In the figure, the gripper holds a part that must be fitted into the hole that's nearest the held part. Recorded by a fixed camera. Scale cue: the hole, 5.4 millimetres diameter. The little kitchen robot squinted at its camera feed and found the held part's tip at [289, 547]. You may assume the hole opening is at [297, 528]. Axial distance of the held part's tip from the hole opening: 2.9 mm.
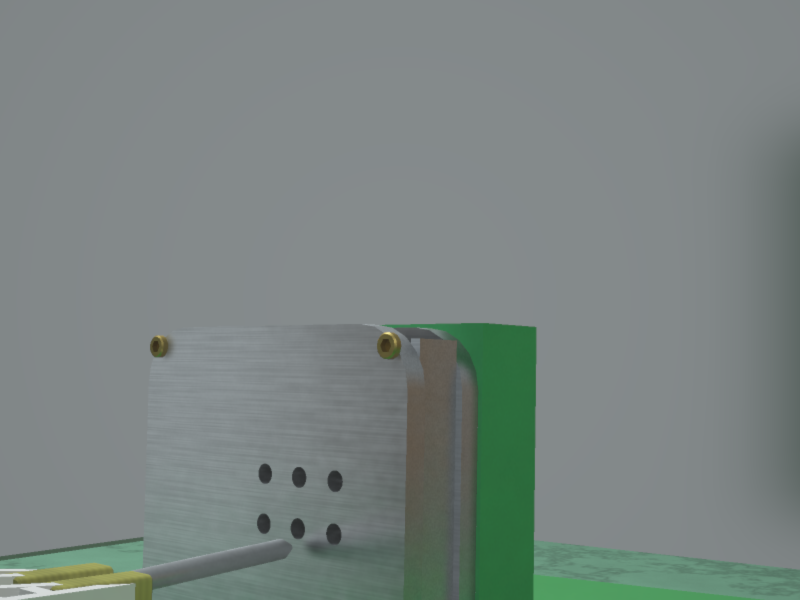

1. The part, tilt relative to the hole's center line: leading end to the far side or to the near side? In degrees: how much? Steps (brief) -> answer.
Leading end at [289, 547]
30 mm back along its center line: [201, 567]
If it were straight, that would be at [195, 559]
The difference has a component of 5.1 px to the near side
At about 2.68 px/mm, that's 5.1 / 2.68 = 1.9 mm
Its rear end leans asin(1.9 / 30) = 4° that way, so its leading end points to the far side
Answer: 4° to the far side
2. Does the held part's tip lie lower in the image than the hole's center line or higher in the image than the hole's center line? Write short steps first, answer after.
Leading end at [289, 547], hole at [297, 528]
Gap along the axis ≈ 2.9 mm
Pushed straight in, it lands at [298, 546]
Its miss has a component of 17.1 px toward the bottom of the picture
Scale that way ≈ 3.98 px/mm
Offset = 17.1 / 3.98 = 4.3 mm
Answer: Lower
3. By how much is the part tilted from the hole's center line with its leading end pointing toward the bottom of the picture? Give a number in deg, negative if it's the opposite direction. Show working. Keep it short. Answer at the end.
Leading end at [289, 547]
30 mm back along its center line: [201, 567]
If it were straight, that would be at [195, 559]
The difference has a component of 8.0 px toward the bottom of the picture
At about 4.37 px/mm, that's 8.0 / 4.37 = 1.8 mm
Its rear end leans asin(1.8 / 30) = 3° that way, so its leading end points toward the top of the picture
Answer: -3
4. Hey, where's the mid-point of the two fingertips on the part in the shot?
[121, 588]
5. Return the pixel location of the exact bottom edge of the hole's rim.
[298, 539]
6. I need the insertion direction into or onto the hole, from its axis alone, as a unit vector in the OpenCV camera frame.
[0.67, 0.06, 0.74]
